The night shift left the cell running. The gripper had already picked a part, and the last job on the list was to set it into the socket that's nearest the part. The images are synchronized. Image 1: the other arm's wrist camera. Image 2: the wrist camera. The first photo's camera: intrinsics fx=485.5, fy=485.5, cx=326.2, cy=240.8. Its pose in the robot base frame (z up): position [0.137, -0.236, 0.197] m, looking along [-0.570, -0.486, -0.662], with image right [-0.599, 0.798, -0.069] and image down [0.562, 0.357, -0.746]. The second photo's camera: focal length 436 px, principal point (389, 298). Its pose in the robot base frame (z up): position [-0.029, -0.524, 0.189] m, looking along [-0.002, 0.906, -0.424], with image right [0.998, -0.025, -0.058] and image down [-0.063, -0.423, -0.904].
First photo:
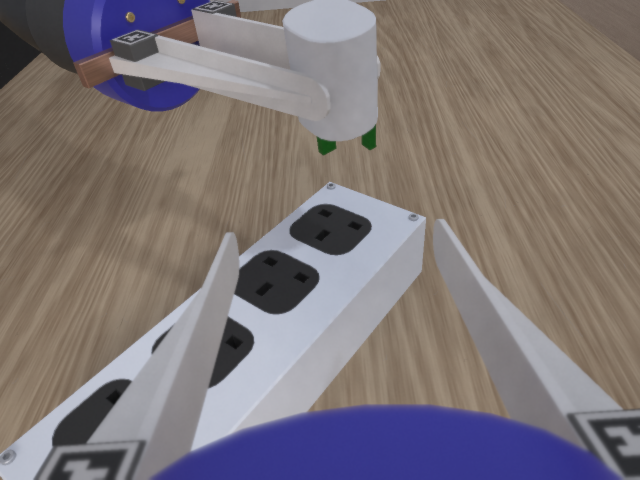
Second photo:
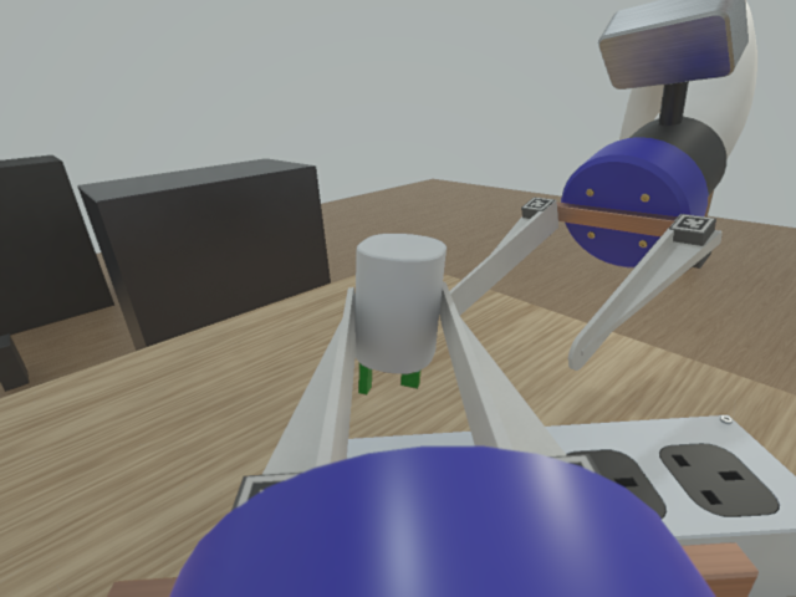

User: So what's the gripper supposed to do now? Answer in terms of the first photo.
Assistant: Swing the part's upper end 7.0° away from the viewer, pivoting on its bottom. Turn it 18.0° anticlockwise, as seen from its upper end. Move the part 8 mm to the left and 7 mm away from the viewer. Then guide it straight in.
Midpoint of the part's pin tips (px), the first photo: (339, 144)
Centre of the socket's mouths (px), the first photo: (330, 227)
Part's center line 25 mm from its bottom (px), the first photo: (335, 100)
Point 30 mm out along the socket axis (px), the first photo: (326, 185)
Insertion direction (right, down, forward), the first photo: [0.07, 0.75, 0.66]
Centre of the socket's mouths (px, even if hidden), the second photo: (400, 496)
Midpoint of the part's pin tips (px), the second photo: (393, 382)
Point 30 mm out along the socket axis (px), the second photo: (397, 448)
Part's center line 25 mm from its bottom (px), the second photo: (397, 331)
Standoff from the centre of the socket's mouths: 59 mm
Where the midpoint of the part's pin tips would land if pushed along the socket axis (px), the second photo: (399, 478)
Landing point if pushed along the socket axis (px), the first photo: (345, 234)
